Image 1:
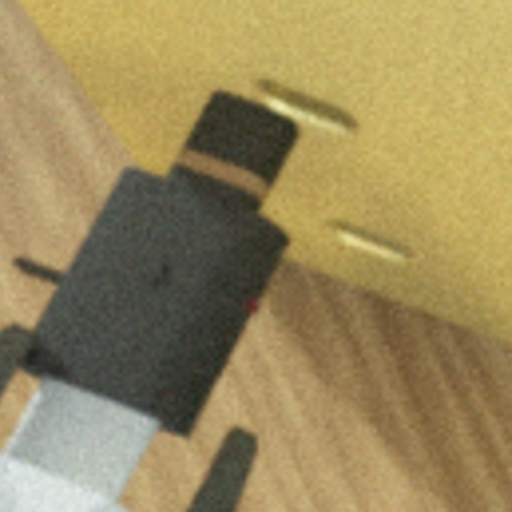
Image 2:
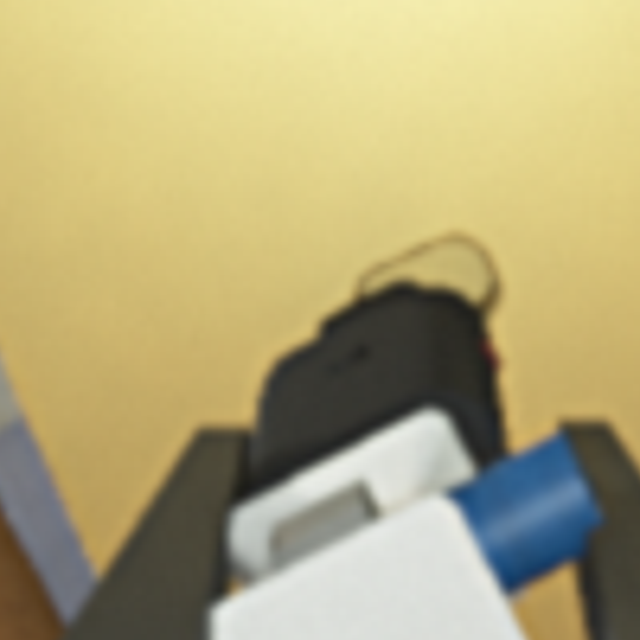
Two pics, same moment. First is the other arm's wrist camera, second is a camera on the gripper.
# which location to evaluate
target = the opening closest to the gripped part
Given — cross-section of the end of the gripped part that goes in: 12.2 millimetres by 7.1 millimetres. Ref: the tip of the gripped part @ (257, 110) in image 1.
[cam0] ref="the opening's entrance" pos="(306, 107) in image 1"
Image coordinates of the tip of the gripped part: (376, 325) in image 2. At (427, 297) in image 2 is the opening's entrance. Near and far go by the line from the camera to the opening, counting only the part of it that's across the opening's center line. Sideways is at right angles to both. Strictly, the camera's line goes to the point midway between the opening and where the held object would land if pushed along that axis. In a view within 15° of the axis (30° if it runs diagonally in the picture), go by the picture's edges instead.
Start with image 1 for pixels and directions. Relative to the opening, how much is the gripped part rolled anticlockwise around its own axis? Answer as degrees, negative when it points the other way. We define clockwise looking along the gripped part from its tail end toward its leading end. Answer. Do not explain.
3

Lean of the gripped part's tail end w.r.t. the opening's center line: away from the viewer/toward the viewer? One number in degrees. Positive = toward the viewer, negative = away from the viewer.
-1

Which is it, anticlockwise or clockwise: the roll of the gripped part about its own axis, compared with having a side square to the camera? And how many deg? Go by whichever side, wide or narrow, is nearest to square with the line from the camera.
26 deg anticlockwise

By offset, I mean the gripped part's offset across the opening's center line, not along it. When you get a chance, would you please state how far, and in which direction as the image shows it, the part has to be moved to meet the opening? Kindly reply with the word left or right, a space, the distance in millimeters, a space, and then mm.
right 5.2 mm

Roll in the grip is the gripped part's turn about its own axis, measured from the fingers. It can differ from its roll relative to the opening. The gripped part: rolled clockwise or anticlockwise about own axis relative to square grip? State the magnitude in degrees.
27 deg anticlockwise
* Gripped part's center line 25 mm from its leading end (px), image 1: (165, 281)
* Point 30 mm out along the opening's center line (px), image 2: (432, 403)
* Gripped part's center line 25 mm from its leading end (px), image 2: (375, 420)
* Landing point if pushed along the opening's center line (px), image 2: (377, 317)
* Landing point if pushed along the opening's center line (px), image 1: (267, 92)

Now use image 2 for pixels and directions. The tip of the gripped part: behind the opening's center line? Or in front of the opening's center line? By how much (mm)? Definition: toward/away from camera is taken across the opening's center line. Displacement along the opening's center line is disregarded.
1.9 mm behind

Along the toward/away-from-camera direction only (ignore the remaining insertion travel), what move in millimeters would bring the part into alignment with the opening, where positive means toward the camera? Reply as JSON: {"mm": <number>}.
{"mm": 1.9}
